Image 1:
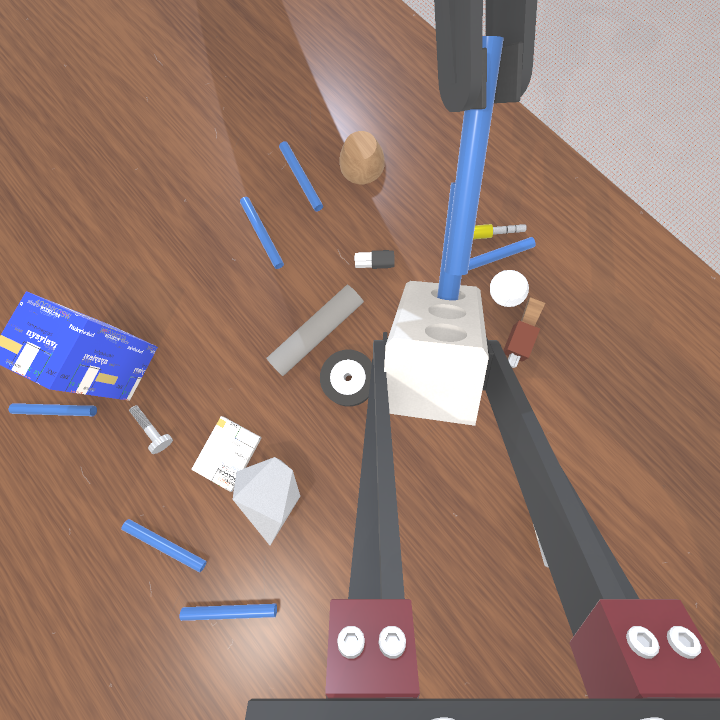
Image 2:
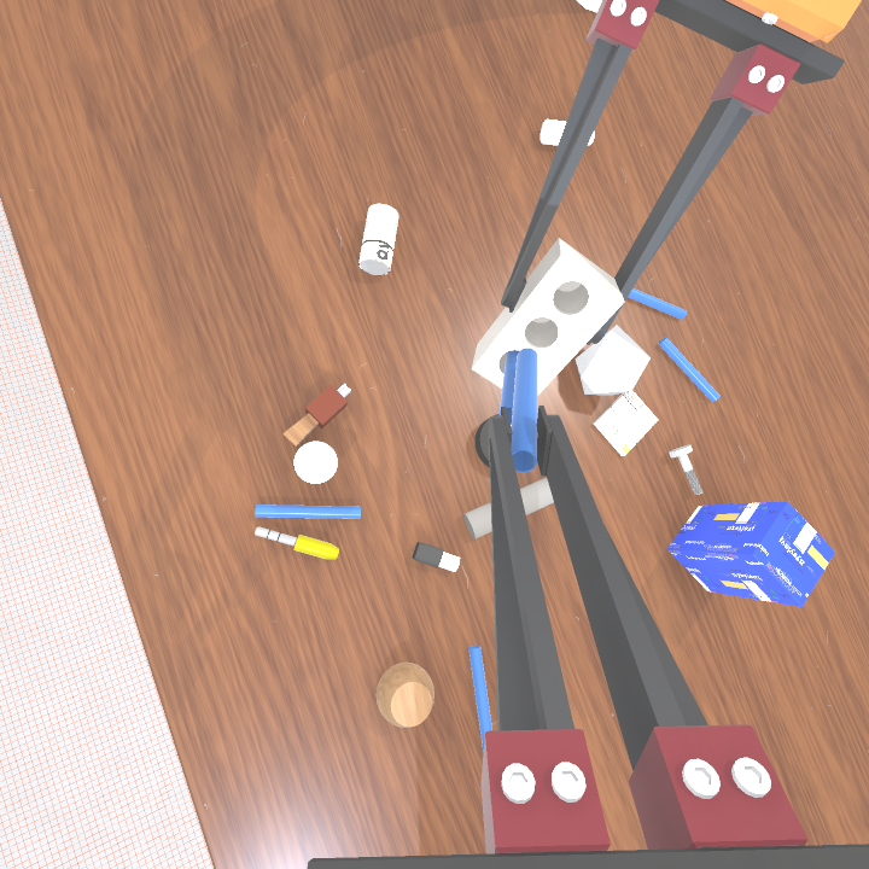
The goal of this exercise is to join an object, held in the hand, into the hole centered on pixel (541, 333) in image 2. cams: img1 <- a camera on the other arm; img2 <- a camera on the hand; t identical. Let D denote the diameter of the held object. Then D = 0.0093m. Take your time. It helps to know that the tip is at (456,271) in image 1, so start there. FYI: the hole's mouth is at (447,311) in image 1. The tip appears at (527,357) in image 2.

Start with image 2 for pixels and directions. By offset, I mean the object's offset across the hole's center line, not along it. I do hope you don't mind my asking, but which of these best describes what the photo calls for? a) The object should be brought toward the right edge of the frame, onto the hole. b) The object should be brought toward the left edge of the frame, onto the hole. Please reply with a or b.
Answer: a
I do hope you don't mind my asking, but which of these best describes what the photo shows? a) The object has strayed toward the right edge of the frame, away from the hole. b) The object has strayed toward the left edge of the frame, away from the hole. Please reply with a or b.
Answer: b
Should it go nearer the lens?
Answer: Yes
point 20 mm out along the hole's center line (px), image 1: (453,262)
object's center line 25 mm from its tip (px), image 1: (465,206)
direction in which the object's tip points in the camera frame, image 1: [-0.02, 0.87, 0.49]
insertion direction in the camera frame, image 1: [-0.02, 0.87, 0.49]
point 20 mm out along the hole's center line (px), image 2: (541,352)
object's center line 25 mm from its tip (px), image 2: (526,385)
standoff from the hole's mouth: 14 mm
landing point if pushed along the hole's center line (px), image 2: (527,344)
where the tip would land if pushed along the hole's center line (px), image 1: (451,304)
